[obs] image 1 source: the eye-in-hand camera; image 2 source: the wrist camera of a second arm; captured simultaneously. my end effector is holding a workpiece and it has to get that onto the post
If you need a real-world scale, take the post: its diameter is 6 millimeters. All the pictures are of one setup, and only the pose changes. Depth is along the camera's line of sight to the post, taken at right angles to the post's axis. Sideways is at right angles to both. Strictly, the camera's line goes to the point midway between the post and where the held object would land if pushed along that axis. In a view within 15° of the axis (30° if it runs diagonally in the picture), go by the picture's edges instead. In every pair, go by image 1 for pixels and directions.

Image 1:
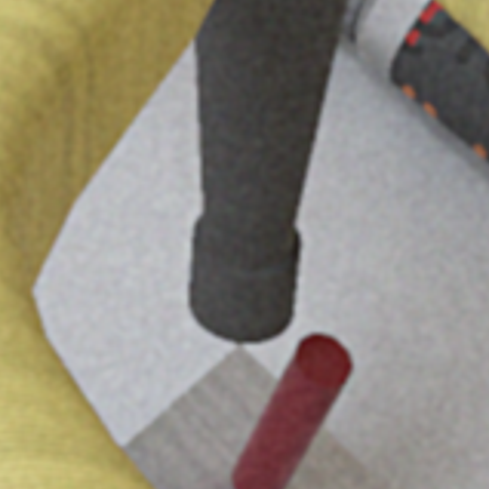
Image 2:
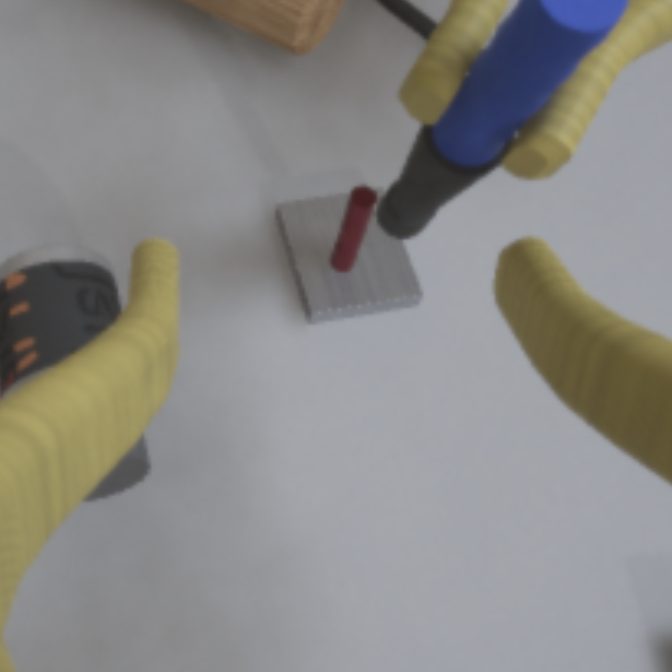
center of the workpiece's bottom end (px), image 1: (240, 305)

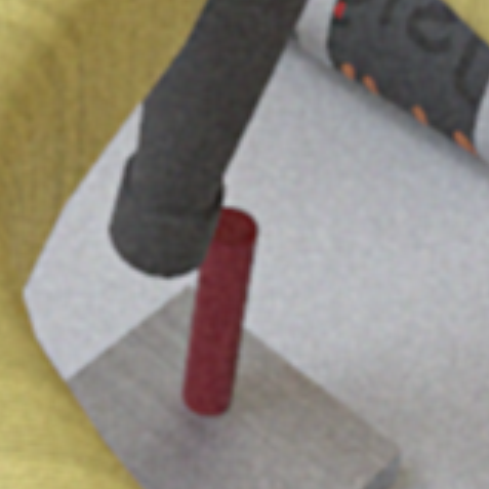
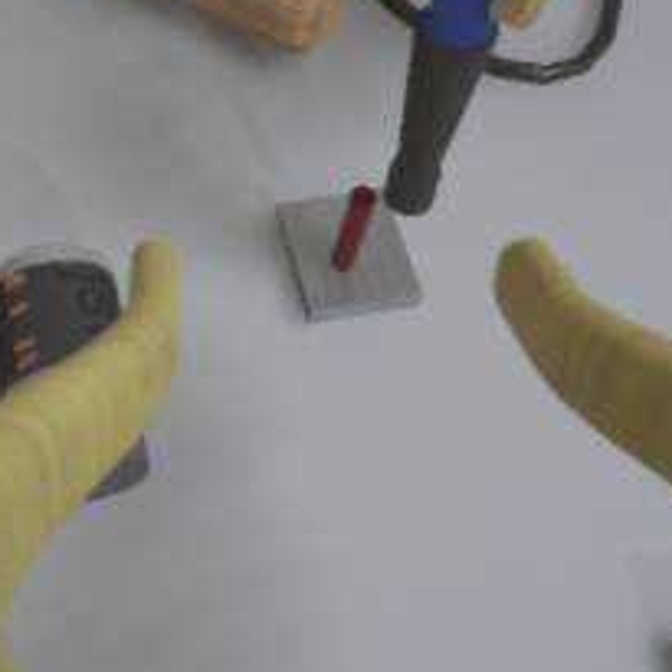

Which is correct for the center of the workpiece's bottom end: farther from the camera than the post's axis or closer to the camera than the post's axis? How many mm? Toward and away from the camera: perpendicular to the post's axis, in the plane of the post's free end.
closer, 4.9 mm
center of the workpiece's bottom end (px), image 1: (157, 237)

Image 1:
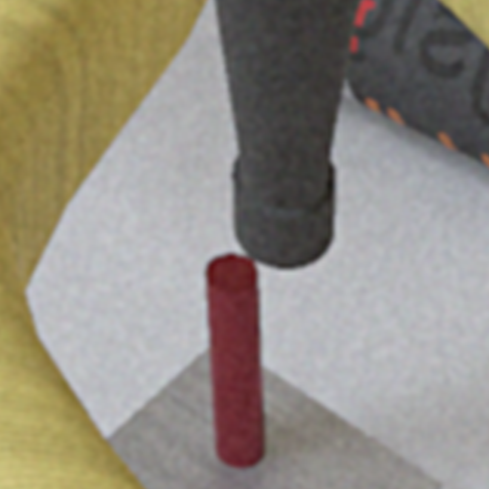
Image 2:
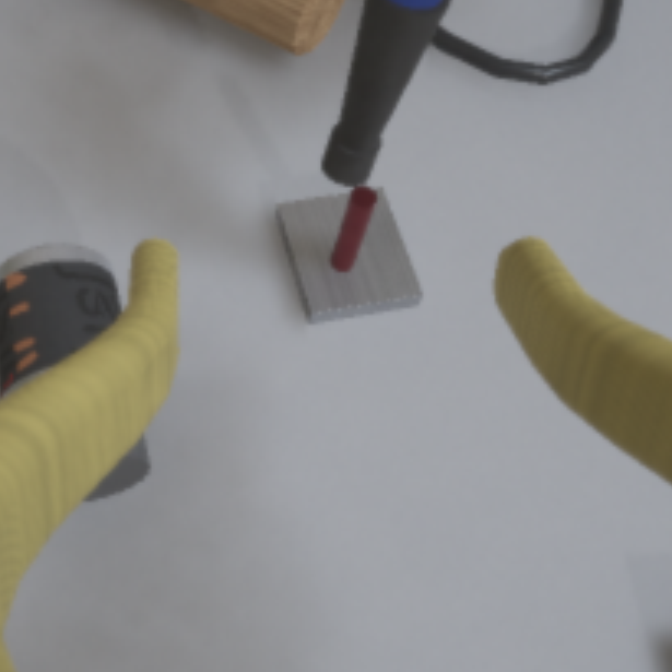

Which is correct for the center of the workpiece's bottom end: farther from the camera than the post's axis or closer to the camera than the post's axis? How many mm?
farther, 0.7 mm
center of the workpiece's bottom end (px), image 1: (283, 228)

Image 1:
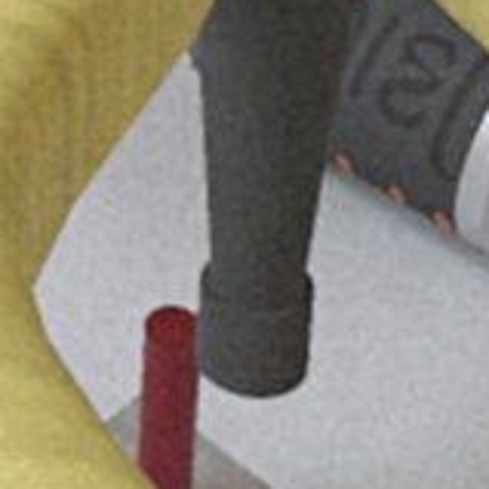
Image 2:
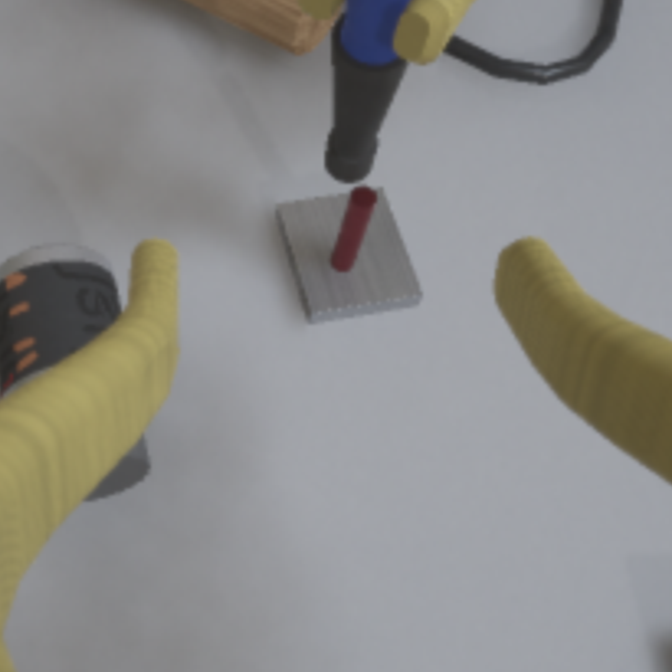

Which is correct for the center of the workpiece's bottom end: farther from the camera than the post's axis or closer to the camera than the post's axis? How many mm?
closer, 4.2 mm
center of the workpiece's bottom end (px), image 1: (251, 363)

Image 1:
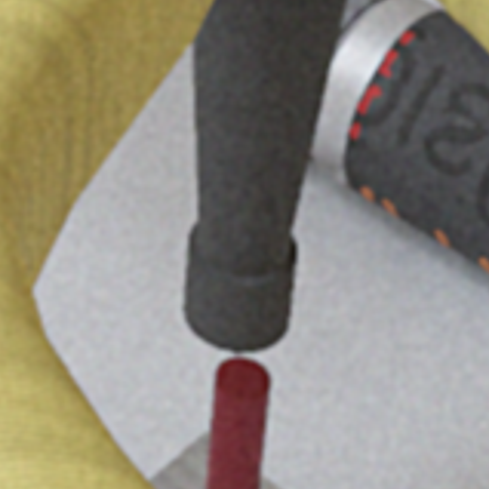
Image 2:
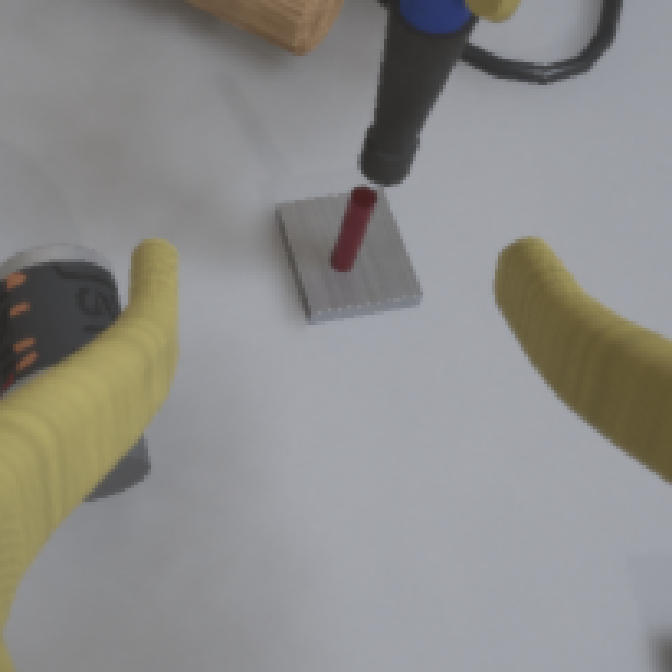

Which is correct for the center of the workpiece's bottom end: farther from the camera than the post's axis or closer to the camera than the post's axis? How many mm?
closer, 1.7 mm
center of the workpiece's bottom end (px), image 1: (236, 315)

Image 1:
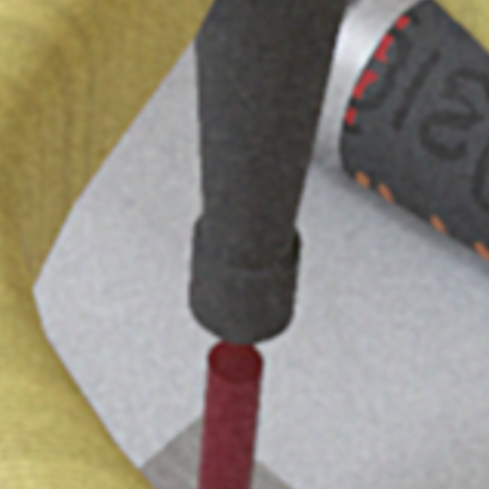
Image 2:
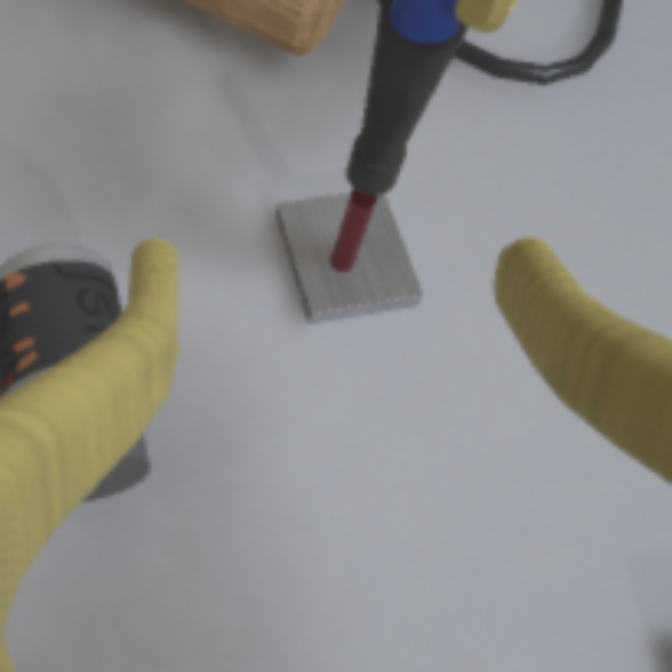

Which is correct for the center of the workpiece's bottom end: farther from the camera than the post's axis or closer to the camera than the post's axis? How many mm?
0.0 mm
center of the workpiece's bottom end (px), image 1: (240, 305)
